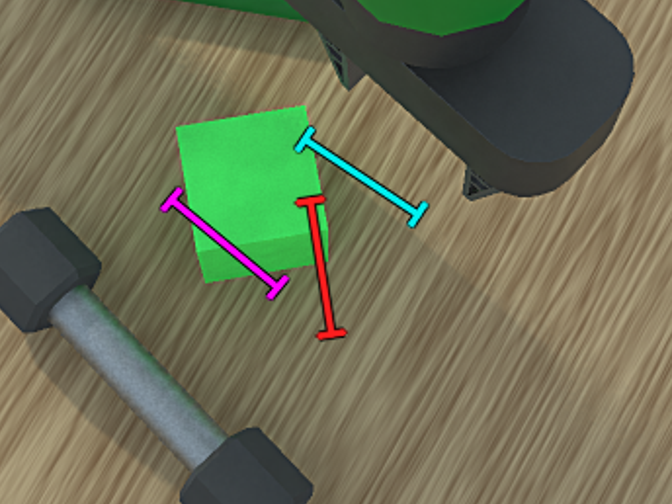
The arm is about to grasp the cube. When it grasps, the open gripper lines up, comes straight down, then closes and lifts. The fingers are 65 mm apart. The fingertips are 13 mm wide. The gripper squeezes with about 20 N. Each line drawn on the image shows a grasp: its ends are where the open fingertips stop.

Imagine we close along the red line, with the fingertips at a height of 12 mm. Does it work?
No
